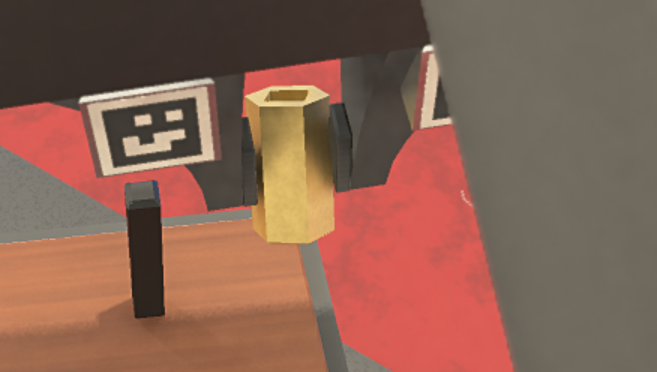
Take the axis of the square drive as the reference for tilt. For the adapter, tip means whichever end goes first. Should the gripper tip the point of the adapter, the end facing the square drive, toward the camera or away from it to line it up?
Away from it
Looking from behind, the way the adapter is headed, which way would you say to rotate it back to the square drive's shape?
Counterclockwise.
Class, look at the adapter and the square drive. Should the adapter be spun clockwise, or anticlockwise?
anticlockwise
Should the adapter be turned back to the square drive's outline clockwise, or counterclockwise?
counterclockwise
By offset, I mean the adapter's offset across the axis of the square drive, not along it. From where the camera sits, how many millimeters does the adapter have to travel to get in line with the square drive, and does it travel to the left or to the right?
27.1 mm, to the left
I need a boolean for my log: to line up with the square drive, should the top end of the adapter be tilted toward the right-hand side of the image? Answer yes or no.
yes
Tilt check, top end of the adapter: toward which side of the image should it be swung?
Right
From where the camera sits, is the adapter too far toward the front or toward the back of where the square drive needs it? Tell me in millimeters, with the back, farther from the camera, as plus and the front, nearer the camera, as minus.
-15.0 mm
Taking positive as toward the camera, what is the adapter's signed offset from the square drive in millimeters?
+15.0 mm
